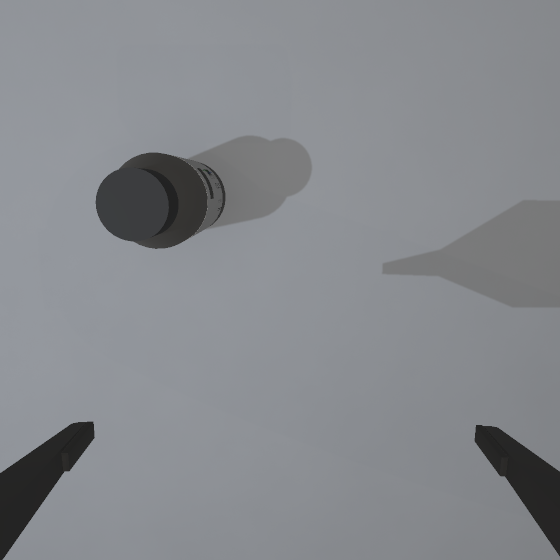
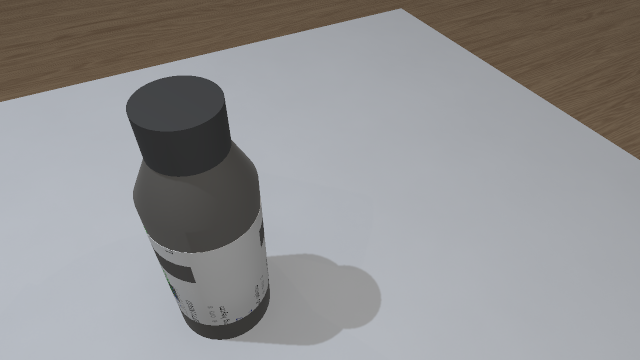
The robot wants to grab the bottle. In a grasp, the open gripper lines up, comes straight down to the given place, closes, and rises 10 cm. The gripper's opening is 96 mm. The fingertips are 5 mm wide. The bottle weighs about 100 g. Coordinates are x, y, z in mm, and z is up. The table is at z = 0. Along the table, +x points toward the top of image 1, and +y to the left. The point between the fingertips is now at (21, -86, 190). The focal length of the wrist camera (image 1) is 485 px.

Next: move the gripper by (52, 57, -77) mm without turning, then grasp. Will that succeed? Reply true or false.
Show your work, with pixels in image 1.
Open fingertips: (14, 207) and (260, 208)
Their height above the table: 113 mm
Way in: clear.
The fingers overlap it by 3 mm from their tips.
Width at the pads: 27 mm
Once gripped, the pads press on it head-on.
Weight: about 100 g
Center of mass: (171, 199), 2 mm horizontally from the middle of where it's gripped
The pads can hold that.
Answer: true
